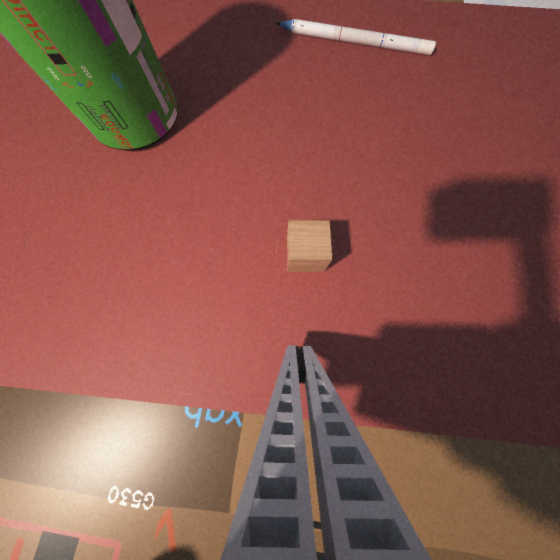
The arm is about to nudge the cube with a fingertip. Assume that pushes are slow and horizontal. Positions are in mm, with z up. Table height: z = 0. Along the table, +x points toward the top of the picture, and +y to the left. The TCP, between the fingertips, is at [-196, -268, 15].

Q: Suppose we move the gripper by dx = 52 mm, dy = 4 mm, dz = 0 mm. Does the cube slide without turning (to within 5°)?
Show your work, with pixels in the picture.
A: The push goes from [298, 352] to [289, 257].
In the picture, it goes mostly up.
The center of mass is at [307, 247].
The push's line passes left of the center of mass.
Pushing up, left of the center of mass, turns it clockwise.
Answer: No.

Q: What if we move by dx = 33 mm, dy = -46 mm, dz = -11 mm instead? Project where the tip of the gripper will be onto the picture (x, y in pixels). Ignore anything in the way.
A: [372, 294]
